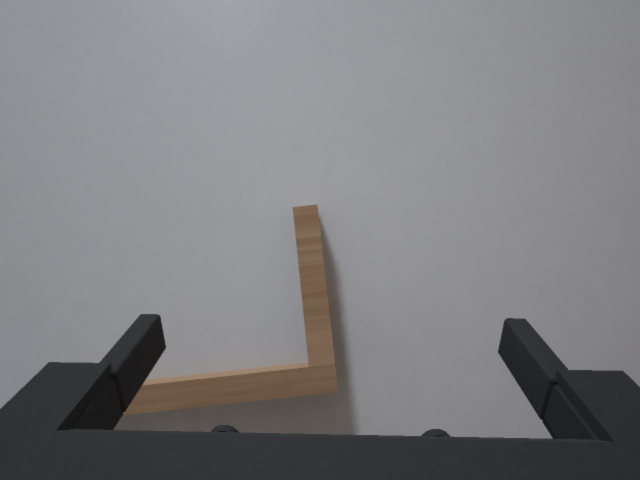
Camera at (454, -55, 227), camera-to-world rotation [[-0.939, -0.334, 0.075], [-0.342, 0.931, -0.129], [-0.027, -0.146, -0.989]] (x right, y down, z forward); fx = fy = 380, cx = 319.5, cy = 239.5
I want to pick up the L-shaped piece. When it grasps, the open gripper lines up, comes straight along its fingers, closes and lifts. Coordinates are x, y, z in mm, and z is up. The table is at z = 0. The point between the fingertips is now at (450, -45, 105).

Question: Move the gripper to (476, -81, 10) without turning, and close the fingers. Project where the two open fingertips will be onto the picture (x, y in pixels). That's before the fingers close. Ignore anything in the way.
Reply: (220, 240) and (402, 241)

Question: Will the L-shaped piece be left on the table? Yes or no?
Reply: No
